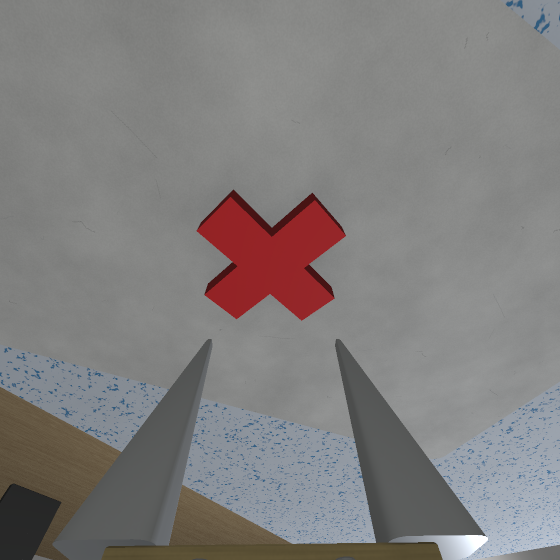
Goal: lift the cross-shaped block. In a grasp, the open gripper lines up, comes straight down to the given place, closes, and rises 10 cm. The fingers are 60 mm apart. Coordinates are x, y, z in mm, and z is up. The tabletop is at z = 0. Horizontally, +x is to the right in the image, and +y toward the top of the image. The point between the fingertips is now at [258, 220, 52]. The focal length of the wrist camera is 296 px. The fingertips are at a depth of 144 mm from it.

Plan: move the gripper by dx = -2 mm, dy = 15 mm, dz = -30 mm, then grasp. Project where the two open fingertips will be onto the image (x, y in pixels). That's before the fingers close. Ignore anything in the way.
[214, 281] and [325, 282]

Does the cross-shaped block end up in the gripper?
No.
